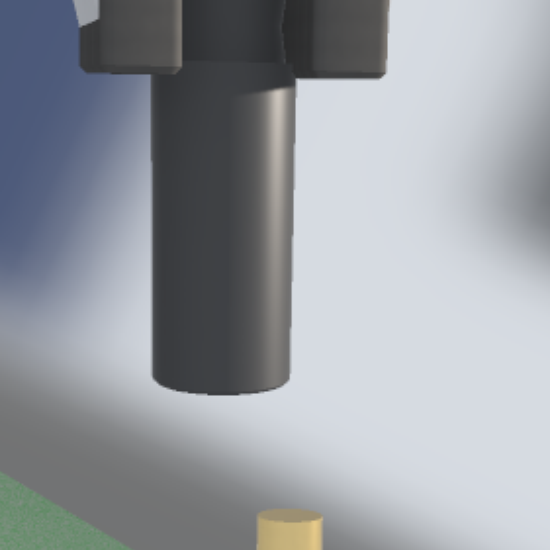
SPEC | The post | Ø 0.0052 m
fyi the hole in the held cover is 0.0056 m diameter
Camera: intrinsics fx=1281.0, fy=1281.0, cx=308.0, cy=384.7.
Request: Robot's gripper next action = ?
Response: Tilt the held cover's tail end 7° to the far side, pivoting on its leading end. Shift the held cover 5.7 mm right and 2.5 mm to the near side. Then slide it straight on.

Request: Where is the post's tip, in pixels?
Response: (289, 515)

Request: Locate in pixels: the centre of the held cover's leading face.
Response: (221, 379)

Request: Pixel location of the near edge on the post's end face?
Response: (290, 522)

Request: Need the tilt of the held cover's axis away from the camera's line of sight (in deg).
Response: 77

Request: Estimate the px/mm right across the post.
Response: 12.6

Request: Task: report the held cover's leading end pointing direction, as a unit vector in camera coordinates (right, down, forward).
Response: [-0.02, 0.97, 0.23]

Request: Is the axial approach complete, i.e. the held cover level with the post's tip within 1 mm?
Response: no

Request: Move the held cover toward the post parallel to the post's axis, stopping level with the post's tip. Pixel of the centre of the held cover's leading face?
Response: (219, 507)
